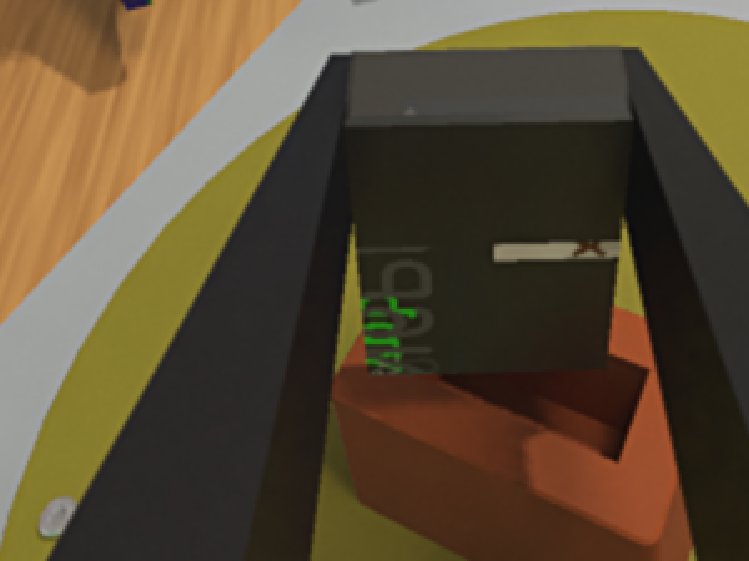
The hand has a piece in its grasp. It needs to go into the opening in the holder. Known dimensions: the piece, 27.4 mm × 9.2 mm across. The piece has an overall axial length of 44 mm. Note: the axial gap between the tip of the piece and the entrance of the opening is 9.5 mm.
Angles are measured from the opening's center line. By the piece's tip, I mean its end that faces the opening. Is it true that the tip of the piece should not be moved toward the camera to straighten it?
No
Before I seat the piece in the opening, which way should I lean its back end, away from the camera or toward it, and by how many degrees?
Away from the camera, by 6 degrees.
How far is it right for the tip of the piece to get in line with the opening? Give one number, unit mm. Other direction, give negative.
3.5
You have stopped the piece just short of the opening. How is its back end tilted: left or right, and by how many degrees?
Right, 5°
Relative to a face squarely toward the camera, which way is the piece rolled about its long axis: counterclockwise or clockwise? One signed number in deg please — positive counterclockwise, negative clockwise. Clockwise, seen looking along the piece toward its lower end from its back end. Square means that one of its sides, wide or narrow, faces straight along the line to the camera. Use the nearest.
2
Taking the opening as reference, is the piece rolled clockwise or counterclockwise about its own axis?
counterclockwise
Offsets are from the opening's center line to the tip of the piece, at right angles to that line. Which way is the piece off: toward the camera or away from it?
Toward the camera, 1.8 mm.
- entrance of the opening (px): (519, 366)
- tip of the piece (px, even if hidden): (486, 335)
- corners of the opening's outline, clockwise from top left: (437, 285), (650, 368), (618, 463), (392, 364)
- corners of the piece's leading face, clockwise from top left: (378, 305), (592, 299), (600, 366), (373, 373)
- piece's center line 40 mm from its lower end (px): (487, 105)
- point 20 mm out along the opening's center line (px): (505, 256)
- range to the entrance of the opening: 15.0 cm
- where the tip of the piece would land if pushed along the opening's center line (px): (494, 385)
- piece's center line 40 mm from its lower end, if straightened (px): (447, 79)
